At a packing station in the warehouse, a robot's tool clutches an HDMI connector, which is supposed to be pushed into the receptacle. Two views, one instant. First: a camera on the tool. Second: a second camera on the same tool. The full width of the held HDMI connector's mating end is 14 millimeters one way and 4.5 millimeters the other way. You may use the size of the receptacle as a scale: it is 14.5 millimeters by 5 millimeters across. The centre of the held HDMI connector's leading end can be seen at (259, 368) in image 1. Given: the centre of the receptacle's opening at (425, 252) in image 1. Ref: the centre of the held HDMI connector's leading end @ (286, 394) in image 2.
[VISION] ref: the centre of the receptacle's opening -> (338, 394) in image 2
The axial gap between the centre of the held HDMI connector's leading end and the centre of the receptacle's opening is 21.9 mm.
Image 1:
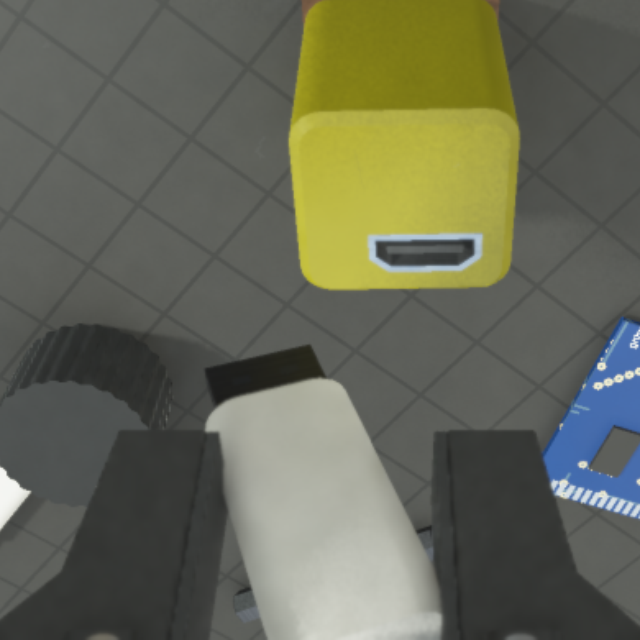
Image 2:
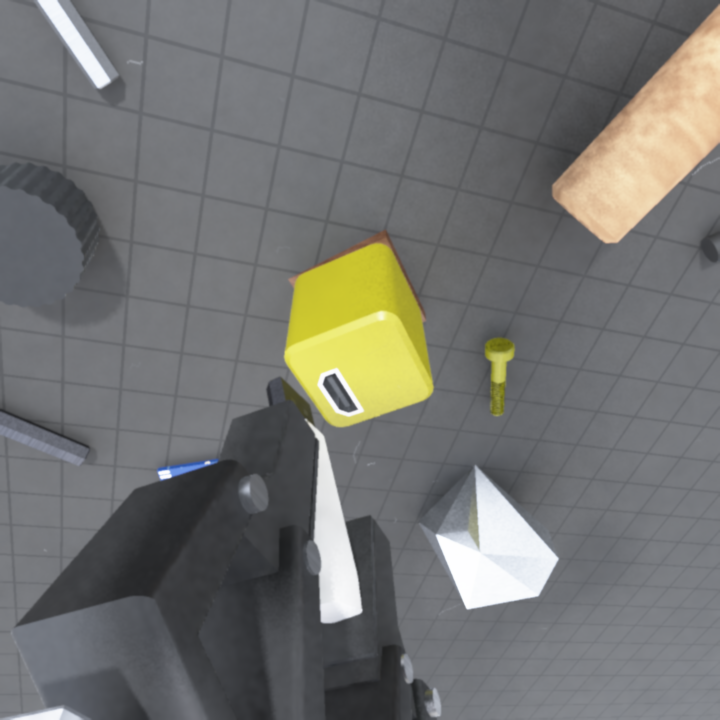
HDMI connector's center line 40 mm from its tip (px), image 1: (355, 611)
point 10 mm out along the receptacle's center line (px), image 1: (427, 298)
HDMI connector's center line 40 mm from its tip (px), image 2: (325, 583)
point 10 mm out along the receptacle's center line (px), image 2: (338, 421)
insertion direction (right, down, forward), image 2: [0.00, -0.62, 0.78]
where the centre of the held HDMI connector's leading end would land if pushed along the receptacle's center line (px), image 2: (294, 333)
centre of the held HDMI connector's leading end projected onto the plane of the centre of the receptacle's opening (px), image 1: (273, 261)

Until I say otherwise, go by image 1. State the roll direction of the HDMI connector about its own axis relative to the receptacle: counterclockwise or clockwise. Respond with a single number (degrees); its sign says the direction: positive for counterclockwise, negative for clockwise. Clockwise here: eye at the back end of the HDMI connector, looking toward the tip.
-1.2

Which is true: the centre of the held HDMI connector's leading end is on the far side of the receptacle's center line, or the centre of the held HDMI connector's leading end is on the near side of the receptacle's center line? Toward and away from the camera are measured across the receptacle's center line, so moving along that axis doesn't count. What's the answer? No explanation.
far side

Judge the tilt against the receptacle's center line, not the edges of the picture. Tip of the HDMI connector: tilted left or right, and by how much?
Left by 19.3°

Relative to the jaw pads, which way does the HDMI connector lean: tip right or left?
left

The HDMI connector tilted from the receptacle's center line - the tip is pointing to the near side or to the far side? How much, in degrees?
far side, 7.5°

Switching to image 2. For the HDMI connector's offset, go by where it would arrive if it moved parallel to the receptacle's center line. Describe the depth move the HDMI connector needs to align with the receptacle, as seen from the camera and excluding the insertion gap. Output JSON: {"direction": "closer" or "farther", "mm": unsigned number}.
{"direction": "farther", "mm": 18.6}

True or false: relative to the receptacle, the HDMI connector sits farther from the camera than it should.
False
